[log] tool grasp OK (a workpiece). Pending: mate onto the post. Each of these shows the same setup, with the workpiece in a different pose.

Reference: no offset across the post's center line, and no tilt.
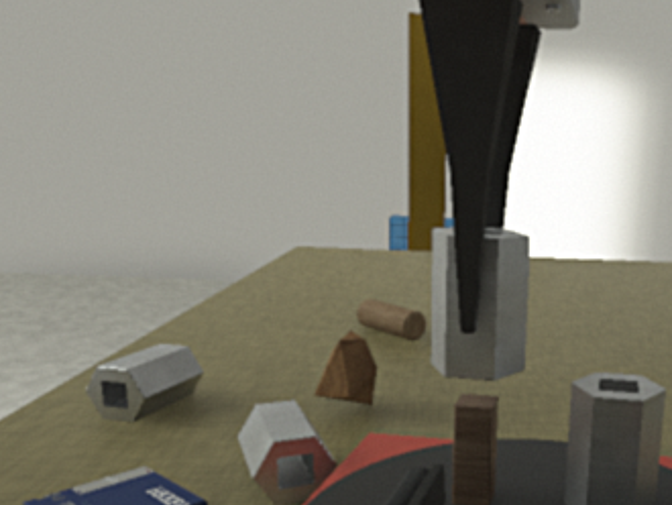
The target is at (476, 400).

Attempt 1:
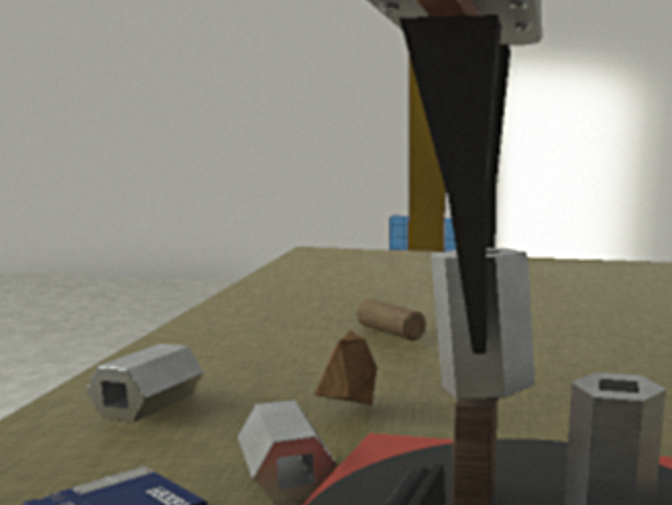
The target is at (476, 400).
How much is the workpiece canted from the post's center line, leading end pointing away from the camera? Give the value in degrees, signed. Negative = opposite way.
-2
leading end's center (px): (488, 386)

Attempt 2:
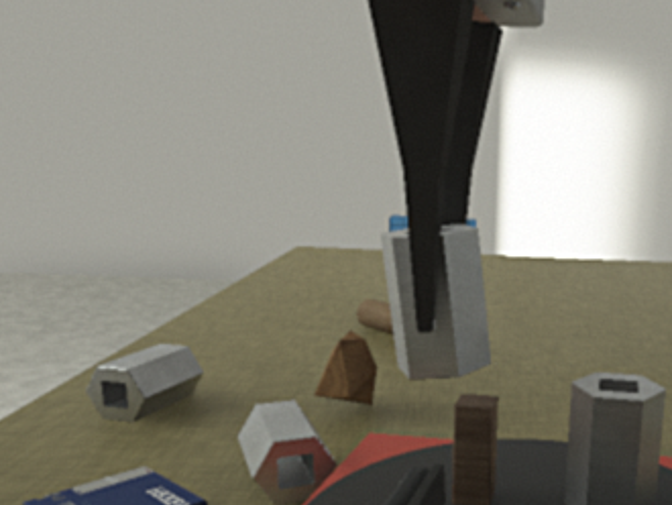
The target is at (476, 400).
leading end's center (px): (444, 366)

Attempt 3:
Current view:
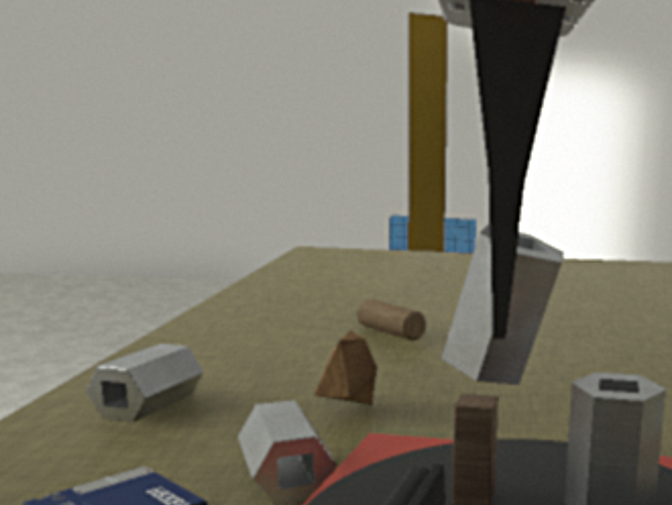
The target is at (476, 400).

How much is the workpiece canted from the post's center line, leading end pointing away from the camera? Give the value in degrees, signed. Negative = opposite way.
+8
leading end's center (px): (484, 364)

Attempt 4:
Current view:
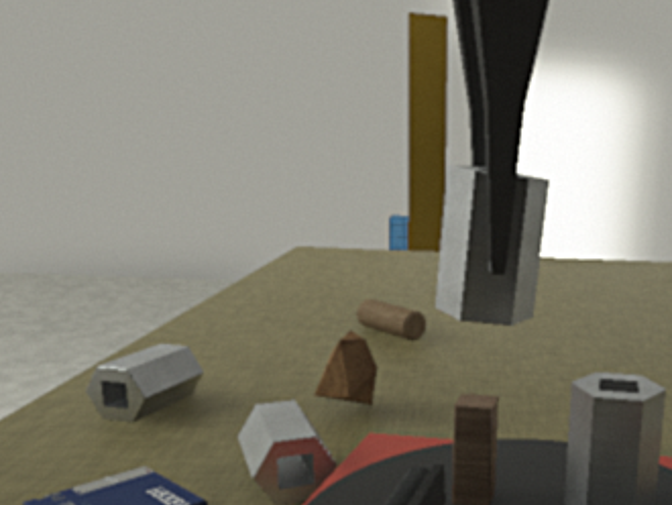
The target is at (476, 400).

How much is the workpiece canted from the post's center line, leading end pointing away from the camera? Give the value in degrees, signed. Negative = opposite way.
+1
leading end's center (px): (484, 313)

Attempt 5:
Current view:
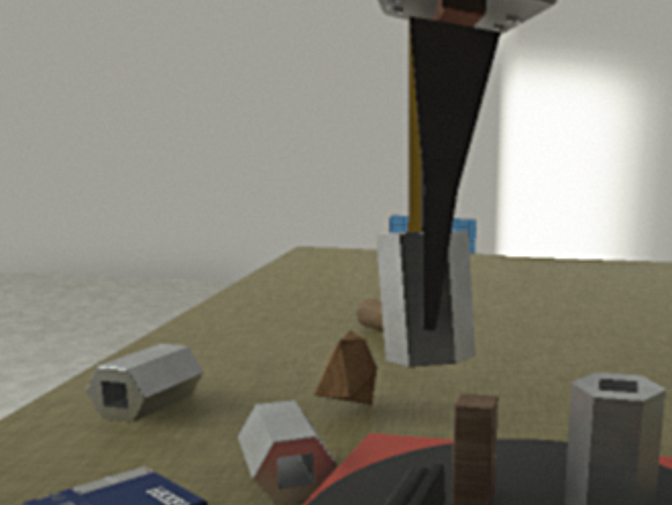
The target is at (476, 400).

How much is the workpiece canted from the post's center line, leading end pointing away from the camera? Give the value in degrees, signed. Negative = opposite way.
-6
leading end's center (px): (431, 358)
